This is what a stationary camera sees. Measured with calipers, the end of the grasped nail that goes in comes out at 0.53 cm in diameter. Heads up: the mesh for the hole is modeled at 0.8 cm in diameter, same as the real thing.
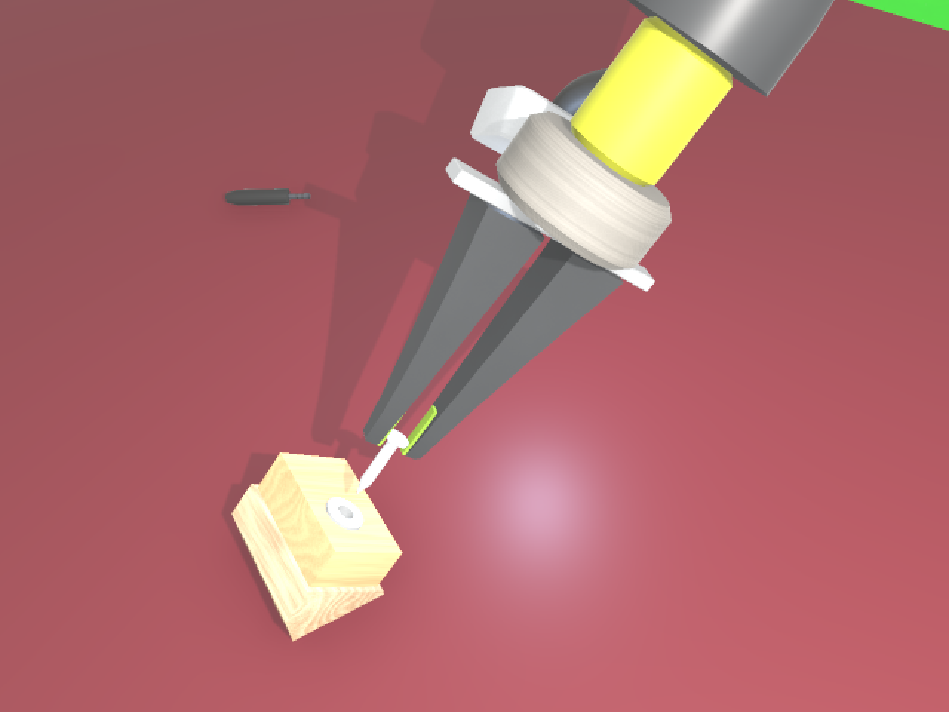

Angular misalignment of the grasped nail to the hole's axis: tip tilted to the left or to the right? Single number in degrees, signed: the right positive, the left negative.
0
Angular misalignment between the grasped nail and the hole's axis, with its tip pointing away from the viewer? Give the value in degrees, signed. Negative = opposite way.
0
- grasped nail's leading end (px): [357, 493]
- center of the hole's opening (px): [345, 511]
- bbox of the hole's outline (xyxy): [338, 505, 353, 518]
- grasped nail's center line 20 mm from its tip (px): [380, 461]
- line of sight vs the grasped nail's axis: 59 degrees
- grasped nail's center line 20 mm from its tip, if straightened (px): [380, 461]
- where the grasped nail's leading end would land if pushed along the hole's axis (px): [345, 510]
